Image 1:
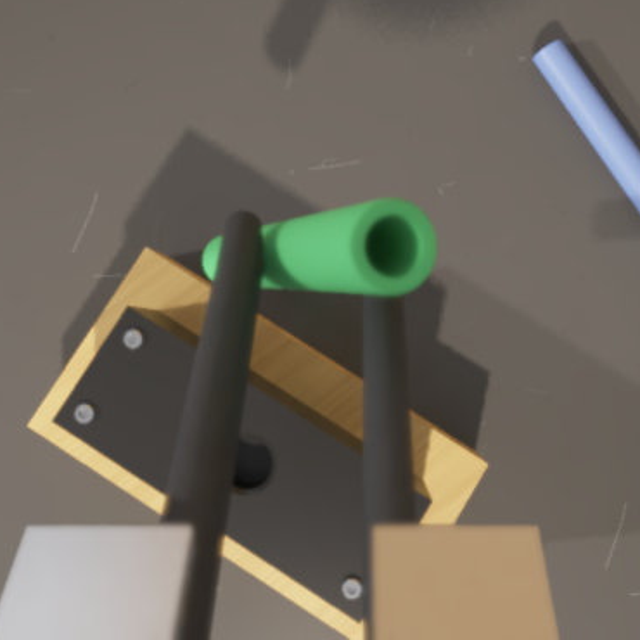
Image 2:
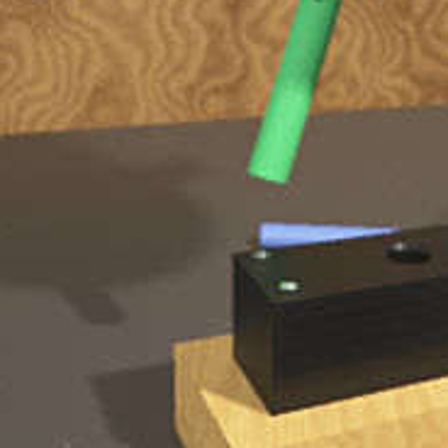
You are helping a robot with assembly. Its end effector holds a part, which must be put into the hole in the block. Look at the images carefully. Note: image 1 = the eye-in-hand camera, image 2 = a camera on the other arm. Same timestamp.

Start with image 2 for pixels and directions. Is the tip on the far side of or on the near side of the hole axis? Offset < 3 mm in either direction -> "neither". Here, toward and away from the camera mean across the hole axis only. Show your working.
Tip at (267, 176), hole at (408, 253)
Gap along the axis ≈ 11.9 mm
Pushed straight in, it lands at (266, 217)
Its miss has a component of 31.6 px to the far side
Scale that way ≈ 1.42 px/mm
Offset = 31.6 / 1.42 = 22.3 mm
=> Far side
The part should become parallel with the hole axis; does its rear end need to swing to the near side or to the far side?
Near side
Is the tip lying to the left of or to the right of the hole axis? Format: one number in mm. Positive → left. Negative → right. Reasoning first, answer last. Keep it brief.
Tip at (267, 176), hole at (408, 253)
Gap along the axis ≈ 11.9 mm
Pushed straight in, it lands at (266, 217)
Its miss has a component of 142.9 px left
Scale that way ≈ 3.73 px/mm
Offset = 142.9 / 3.73 = 38.3 mm
=> 38.3
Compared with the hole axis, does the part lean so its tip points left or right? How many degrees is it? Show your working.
Tip at (267, 176)
30 mm back along its center line: (299, 72)
If it were straight, that would be at (269, 69)
The difference has a component of 28.3 px right
At about 3.78 px/mm, that's 28.3 / 3.78 = 7.5 mm
Its rear end leans asin(7.5 / 30) = 14° that way, so its tip points left
=> Left, 14°
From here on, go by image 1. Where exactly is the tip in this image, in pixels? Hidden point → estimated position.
(228, 260)
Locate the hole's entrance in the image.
(246, 464)
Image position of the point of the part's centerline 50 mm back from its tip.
(289, 255)
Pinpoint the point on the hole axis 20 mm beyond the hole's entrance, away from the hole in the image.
(232, 478)
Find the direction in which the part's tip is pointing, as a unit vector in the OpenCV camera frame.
[-0.34, 0.05, 0.94]
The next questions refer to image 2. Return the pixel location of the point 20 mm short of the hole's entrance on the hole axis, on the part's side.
(413, 181)
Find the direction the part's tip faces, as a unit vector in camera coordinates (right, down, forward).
[-0.30, 0.95, 0.04]
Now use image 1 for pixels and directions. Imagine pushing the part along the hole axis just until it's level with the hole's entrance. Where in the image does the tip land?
(236, 264)
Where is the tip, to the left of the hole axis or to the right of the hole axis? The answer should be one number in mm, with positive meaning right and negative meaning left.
-3.1
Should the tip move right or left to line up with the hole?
Right
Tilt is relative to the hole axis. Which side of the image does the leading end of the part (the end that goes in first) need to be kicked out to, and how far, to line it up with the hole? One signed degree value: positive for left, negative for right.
-20°
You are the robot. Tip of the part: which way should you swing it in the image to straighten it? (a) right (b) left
a
